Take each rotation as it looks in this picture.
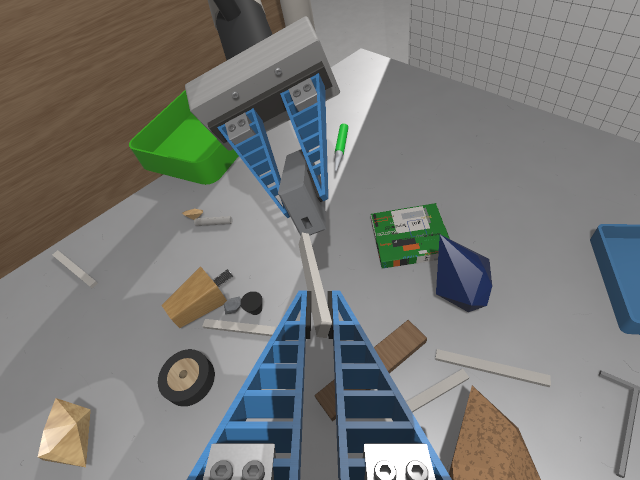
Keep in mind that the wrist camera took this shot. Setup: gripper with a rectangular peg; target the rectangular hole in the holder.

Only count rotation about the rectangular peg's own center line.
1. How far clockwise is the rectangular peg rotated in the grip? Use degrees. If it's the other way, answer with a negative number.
15
